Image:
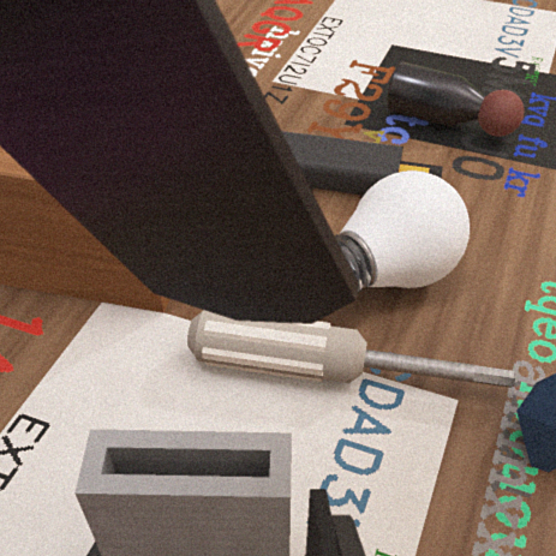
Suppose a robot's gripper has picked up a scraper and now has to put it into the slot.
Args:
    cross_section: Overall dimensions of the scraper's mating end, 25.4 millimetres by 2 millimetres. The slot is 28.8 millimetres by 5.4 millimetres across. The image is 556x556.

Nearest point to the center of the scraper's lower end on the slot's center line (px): x=154, y=287
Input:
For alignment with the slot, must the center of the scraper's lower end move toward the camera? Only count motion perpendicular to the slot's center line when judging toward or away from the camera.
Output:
No
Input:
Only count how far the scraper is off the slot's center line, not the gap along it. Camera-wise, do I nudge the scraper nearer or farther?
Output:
farther
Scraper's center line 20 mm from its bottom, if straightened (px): x=272, y=188
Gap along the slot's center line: 42.7 mm
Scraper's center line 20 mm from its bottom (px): x=207, y=233
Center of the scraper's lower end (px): x=274, y=318
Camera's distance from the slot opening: 12.8 cm
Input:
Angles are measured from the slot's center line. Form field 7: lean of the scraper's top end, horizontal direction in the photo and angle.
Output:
Left, 21°
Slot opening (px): x=186, y=462
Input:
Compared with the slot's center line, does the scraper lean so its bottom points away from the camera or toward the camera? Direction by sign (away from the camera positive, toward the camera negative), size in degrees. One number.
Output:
+13
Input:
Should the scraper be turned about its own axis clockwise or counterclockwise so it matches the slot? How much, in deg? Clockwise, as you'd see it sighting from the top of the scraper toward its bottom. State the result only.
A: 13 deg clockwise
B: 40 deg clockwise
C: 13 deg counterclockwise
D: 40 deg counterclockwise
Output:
C
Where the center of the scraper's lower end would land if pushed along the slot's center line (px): x=276, y=490
